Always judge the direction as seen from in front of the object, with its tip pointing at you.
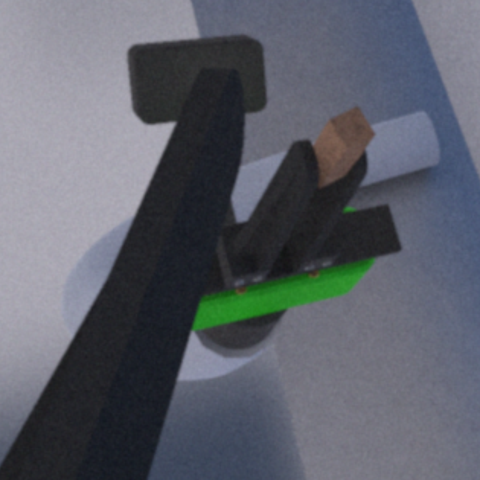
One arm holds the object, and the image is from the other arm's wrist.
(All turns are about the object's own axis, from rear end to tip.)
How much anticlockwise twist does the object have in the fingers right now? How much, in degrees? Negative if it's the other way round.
16
